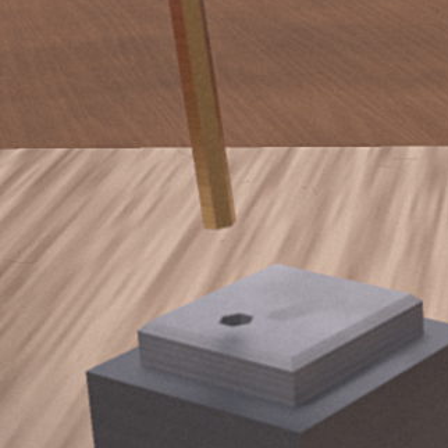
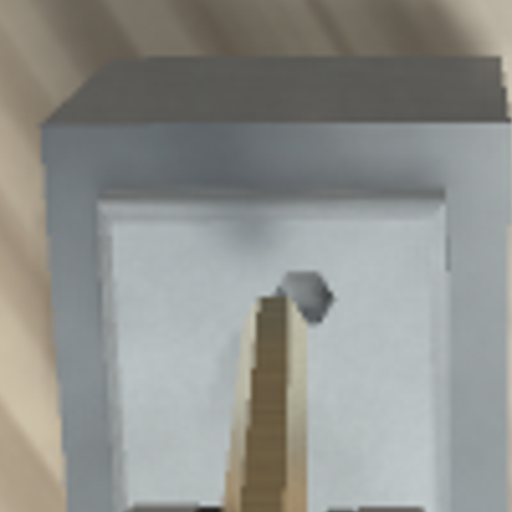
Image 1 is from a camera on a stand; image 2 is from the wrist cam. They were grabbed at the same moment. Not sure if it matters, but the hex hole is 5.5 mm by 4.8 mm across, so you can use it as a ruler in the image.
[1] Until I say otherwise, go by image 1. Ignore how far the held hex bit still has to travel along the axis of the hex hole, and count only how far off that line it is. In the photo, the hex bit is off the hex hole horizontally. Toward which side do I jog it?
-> The right side

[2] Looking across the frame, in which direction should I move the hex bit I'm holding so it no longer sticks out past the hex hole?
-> To the right.

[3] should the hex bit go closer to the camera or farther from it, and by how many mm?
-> farther from the camera, 2.7 mm

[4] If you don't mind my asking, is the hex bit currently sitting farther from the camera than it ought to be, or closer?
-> closer

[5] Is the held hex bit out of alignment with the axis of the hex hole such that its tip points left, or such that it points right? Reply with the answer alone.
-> right

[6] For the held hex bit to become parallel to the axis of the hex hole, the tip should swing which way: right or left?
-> left

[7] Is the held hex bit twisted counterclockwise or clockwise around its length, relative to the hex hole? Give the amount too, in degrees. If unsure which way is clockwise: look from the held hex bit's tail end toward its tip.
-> clockwise, 1 degree
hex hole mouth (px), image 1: (236, 319)
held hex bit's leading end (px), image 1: (220, 226)
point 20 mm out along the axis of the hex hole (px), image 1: (226, 193)
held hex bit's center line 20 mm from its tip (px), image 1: (200, 92)
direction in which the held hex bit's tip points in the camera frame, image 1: [0.08, 0.95, 0.31]
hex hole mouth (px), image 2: (303, 298)
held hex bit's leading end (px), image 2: (274, 321)
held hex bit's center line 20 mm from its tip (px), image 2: (270, 401)
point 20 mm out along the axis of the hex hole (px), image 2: (283, 371)
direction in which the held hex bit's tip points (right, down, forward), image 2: [-0.05, -0.29, 0.96]
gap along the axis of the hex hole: 0.0159 m
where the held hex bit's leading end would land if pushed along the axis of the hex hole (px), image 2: (291, 267)
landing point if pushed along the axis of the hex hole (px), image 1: (228, 327)

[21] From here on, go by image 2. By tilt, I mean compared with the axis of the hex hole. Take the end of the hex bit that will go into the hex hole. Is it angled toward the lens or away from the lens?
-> Away from the lens

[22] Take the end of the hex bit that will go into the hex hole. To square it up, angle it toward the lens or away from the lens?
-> Toward the lens
